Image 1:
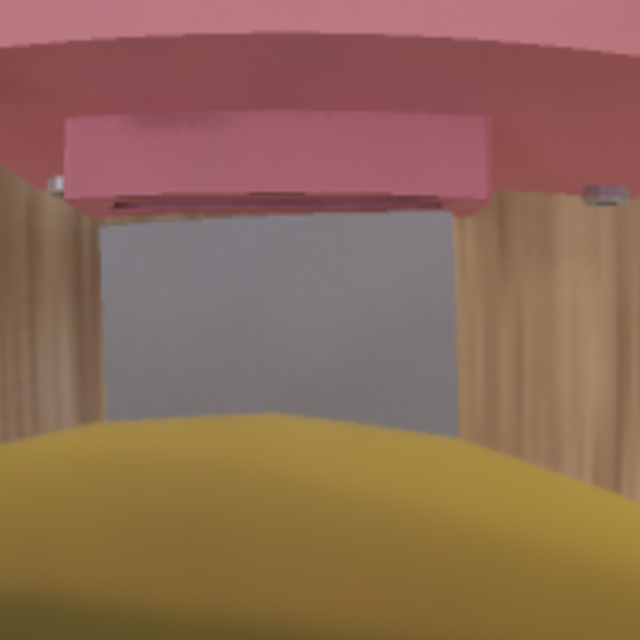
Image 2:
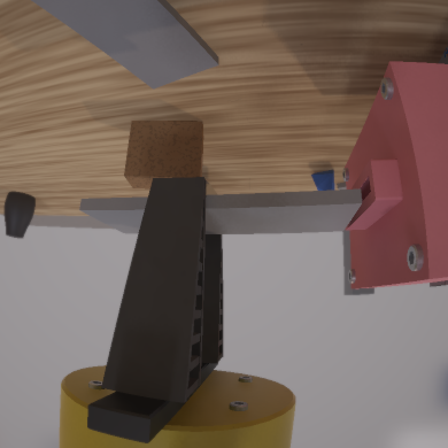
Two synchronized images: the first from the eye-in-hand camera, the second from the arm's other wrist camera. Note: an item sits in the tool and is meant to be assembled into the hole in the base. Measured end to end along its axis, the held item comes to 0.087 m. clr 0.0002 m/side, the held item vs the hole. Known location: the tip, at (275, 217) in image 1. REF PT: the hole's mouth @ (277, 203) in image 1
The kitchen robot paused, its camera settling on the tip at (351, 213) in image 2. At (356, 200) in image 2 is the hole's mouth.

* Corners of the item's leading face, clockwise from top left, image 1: (99, 225), (452, 210), (446, 217), (109, 231)
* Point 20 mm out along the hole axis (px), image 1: (277, 403)
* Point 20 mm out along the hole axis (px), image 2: (296, 202)
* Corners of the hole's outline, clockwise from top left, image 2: (368, 175), (370, 191), (346, 219), (345, 207)
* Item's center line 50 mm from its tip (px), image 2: (199, 217)
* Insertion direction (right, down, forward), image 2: [0.96, -0.03, -0.27]
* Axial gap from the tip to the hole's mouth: 2 mm
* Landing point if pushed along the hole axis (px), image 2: (357, 212)
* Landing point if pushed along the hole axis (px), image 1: (275, 196)
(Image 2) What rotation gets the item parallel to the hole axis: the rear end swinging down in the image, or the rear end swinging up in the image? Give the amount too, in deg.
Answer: Up, 0.5°
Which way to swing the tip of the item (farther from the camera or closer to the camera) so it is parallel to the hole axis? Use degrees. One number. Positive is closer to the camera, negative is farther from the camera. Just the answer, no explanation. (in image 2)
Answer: -2.0
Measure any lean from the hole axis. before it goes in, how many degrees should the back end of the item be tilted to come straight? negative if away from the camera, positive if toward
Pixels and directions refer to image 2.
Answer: +2.0°
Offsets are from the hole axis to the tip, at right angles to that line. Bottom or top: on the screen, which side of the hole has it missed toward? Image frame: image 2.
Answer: bottom
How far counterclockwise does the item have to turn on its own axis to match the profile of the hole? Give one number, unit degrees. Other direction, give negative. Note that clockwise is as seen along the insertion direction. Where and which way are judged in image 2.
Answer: -2.2
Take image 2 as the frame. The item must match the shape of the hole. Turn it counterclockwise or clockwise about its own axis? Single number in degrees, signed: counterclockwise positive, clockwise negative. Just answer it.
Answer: -2.2
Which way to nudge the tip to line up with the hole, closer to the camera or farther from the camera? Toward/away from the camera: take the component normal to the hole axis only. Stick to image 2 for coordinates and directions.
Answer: Farther
